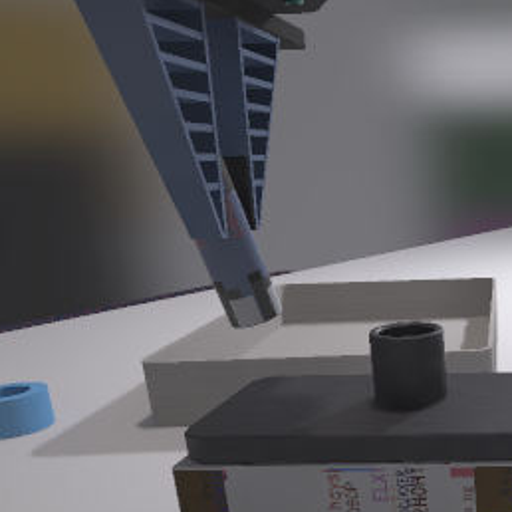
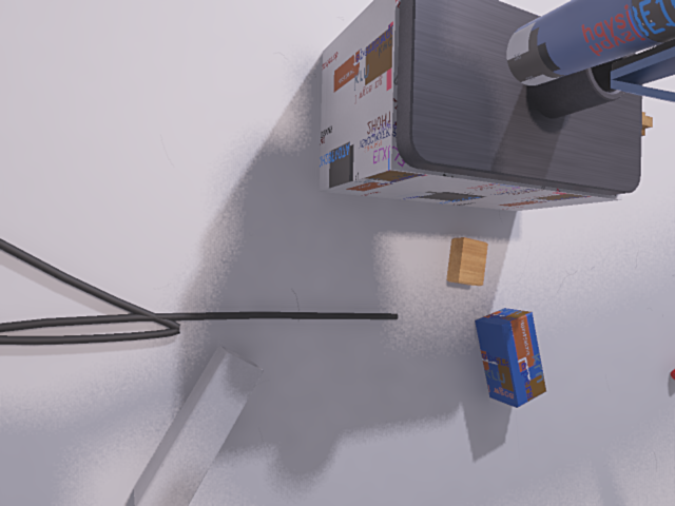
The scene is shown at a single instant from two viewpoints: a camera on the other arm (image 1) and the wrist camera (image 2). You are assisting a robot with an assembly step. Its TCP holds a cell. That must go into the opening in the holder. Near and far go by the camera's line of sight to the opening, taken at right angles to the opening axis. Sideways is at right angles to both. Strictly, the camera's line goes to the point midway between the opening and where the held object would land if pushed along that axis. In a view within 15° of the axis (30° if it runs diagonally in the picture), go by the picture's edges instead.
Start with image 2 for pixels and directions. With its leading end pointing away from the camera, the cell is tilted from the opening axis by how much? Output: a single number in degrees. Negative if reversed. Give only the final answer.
13.5
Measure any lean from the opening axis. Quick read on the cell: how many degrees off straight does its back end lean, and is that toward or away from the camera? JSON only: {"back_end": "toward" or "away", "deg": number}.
{"back_end": "toward", "deg": 13.5}
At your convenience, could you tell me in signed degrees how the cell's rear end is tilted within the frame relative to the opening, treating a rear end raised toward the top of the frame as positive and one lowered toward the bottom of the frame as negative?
-2.4°
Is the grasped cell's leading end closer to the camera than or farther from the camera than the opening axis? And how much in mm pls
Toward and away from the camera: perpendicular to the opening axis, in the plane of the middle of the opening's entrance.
39.3 mm closer
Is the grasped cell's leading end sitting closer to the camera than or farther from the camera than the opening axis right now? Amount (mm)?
39.3 mm closer
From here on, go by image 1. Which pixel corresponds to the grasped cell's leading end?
[257, 318]
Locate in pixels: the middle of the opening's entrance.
[406, 329]
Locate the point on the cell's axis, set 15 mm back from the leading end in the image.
[236, 268]
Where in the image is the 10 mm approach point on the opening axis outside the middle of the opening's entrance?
[403, 295]
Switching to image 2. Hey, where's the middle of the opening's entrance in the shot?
[609, 63]
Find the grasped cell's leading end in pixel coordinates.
[531, 55]
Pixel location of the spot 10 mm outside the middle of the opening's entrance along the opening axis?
[645, 49]
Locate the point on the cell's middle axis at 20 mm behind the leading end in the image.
[597, 27]
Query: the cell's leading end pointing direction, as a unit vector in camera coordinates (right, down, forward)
[-0.25, -0.14, 0.96]
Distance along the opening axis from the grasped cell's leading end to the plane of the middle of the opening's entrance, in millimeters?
6.0 mm
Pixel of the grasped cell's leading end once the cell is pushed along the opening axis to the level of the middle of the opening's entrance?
[511, 64]
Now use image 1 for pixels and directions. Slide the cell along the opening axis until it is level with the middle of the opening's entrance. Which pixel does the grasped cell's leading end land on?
[260, 339]
